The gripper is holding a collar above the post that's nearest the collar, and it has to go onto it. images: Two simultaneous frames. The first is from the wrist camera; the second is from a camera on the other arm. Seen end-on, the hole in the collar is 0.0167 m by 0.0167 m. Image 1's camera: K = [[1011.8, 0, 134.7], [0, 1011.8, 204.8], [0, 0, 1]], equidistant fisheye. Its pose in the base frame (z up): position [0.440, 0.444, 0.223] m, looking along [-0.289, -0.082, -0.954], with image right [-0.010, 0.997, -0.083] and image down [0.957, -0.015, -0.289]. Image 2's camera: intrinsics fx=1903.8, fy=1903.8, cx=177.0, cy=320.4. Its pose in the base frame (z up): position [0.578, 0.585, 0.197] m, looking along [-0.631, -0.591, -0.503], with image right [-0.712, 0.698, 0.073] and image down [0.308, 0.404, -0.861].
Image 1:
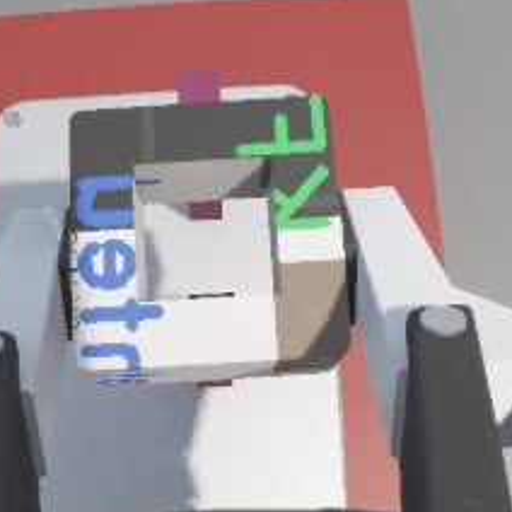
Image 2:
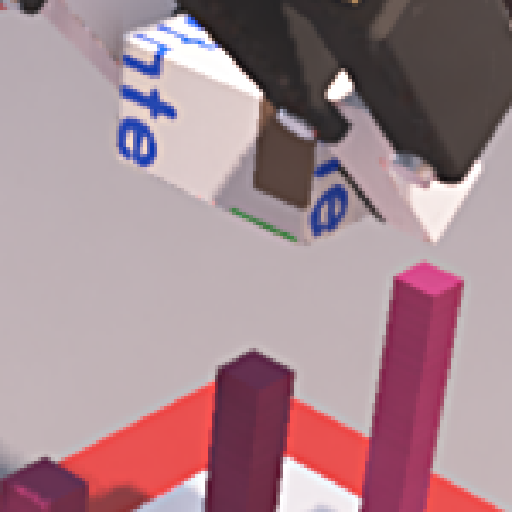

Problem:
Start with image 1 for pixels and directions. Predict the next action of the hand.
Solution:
It's lined up and straight, so push it straight on.
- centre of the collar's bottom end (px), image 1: (208, 261)
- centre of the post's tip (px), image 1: (212, 316)
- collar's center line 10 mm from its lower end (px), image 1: (206, 242)
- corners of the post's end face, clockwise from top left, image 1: (187, 294), (234, 292), (237, 338), (190, 341)
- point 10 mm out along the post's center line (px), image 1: (211, 304)
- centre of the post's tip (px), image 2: (256, 369)
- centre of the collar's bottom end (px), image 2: (286, 165)
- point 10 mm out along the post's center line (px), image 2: (263, 305)
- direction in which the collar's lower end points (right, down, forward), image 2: [-0.07, 0.86, 0.50]
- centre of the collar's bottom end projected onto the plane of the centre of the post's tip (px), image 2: (264, 363)
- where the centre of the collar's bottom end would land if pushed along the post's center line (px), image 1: (210, 304)
